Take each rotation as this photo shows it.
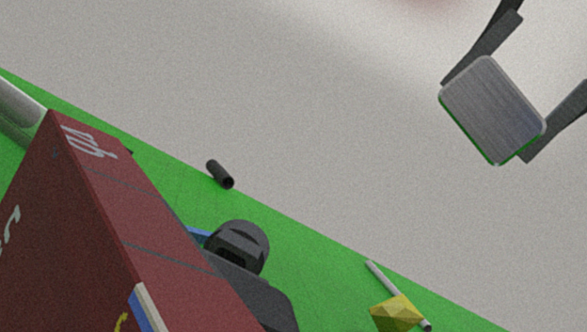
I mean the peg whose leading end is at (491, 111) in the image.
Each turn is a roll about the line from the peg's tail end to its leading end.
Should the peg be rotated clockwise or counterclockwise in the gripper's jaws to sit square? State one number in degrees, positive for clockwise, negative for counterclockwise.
-7
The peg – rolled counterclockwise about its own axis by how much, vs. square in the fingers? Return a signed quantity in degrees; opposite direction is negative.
-7
